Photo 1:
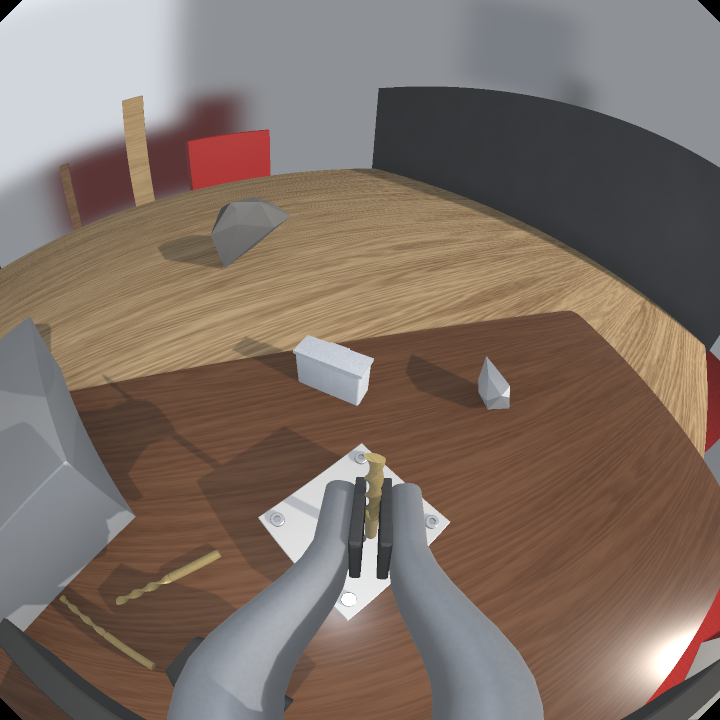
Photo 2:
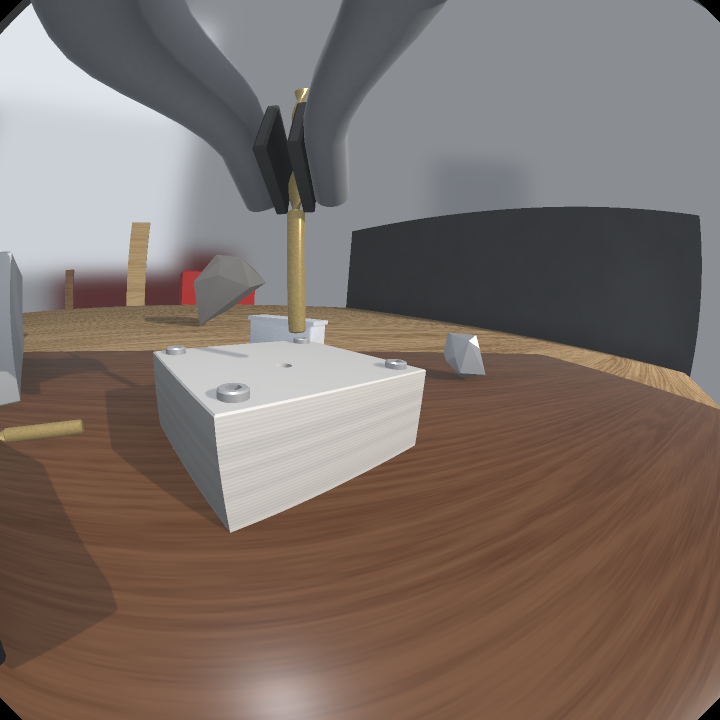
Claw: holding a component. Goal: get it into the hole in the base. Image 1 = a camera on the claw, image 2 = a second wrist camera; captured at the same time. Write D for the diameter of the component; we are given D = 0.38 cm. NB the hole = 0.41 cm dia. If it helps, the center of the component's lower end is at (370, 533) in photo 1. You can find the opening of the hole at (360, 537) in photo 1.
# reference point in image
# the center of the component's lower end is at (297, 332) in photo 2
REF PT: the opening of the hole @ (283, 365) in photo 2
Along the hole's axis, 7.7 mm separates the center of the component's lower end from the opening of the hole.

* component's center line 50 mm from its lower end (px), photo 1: (373, 478)
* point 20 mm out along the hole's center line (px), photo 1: (364, 523)
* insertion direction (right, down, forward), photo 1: [-0.06, 0.73, 0.69]
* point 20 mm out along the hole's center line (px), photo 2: (287, 275)
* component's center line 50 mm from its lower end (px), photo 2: (299, 119)
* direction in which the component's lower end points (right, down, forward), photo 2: [0.00, 0.97, 0.24]
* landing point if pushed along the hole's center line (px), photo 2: (295, 366)
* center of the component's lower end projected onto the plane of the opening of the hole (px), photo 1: (368, 538)

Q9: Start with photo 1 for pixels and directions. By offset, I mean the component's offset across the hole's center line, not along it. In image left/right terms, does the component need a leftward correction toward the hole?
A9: Yes

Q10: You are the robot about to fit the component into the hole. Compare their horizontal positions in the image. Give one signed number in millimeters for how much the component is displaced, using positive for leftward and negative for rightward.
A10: -2.9 mm

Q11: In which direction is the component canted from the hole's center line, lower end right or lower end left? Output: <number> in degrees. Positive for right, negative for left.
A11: +4.7

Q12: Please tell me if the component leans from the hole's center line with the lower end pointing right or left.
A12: right

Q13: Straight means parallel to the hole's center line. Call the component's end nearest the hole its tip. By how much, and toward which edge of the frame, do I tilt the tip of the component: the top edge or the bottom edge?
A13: 1.7° toward the bottom edge

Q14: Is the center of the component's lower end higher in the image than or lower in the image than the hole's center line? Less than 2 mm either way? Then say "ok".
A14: ok
